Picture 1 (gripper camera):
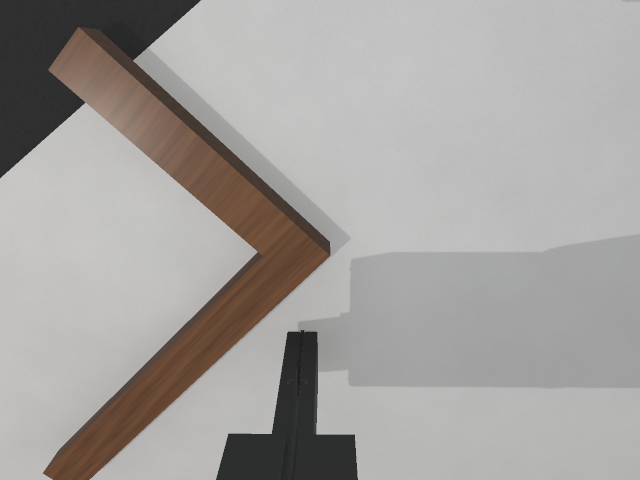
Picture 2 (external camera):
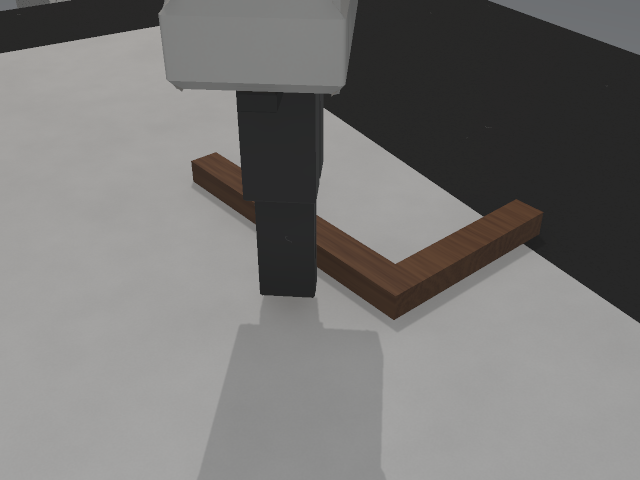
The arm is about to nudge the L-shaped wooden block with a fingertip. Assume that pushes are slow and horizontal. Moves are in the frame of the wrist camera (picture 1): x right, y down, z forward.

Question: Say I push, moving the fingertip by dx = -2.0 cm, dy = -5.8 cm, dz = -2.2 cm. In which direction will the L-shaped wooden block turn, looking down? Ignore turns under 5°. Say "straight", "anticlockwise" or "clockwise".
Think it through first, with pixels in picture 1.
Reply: The push goes from (303, 355) to (241, 197).
In picture 1, it goes mostly up.
The center of mass is at (178, 298).
The push's line passes right of the center of mass.
Pushing up, right of the center of mass, turns it counterclockwise.
Answer: anticlockwise
